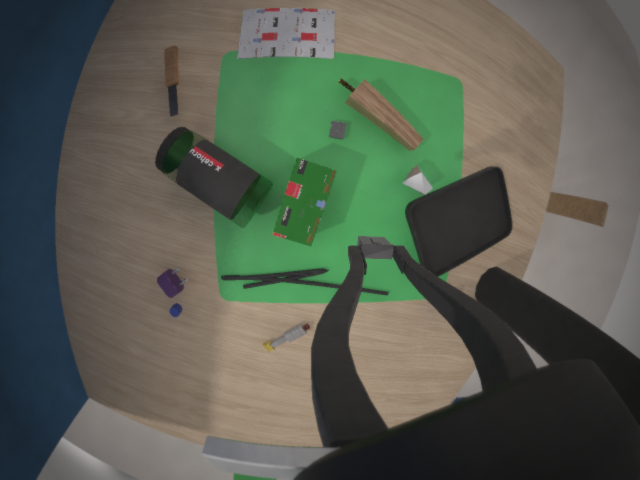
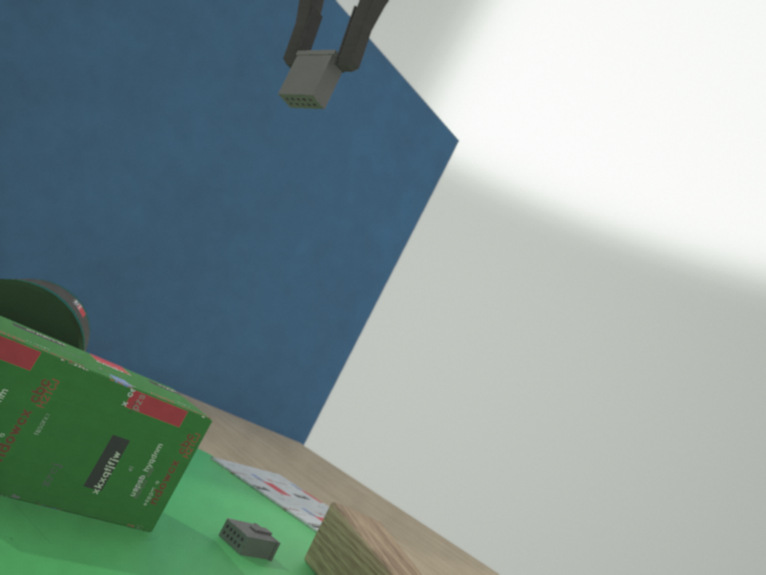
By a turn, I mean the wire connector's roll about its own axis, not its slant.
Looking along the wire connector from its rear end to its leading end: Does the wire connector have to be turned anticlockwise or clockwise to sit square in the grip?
Anticlockwise
